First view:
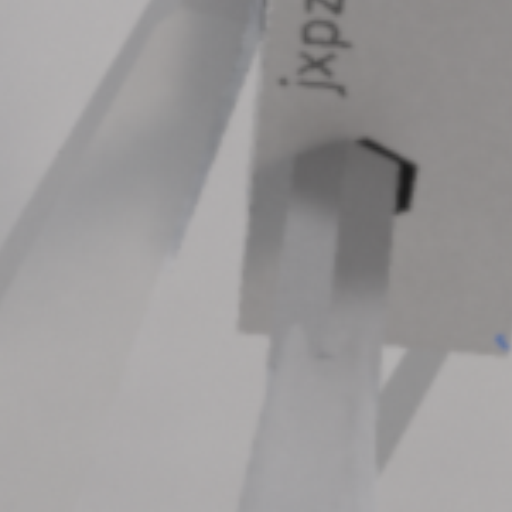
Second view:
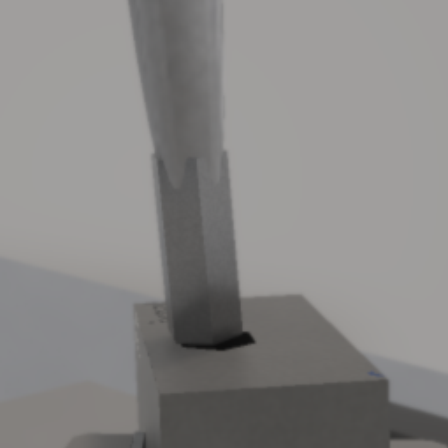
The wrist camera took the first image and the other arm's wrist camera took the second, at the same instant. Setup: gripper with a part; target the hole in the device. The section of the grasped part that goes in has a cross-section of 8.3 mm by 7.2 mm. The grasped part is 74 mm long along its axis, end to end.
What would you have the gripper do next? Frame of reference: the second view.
Swing the part's tail end 3.2° to the right and 3.6° further from the camera, pivoting on its tip. Twist it 3.7° clockwise, as seen from its tail end. Shift the part 0.11 cm to the right and 0.07 cm nearer to the camera. Then guide it straight in.
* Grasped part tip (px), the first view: (346, 177)
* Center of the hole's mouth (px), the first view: (359, 183)
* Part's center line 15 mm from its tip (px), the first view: (327, 343)
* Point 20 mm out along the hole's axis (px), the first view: (357, 399)
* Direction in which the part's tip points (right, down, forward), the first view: [0.15, -0.71, 0.68]
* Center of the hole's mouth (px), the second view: (216, 339)
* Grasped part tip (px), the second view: (205, 333)
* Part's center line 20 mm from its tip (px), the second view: (187, 144)
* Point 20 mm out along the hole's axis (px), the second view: (210, 147)
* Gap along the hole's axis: 0.05 cm
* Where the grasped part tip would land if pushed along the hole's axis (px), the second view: (205, 338)
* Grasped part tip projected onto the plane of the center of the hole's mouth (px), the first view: (346, 173)

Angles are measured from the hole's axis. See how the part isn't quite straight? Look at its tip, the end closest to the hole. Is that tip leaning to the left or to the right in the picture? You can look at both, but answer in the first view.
Right

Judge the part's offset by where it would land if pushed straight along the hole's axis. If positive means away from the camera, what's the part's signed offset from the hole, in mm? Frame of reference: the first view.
-1.0 mm

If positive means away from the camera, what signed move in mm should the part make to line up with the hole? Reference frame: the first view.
+1.0 mm
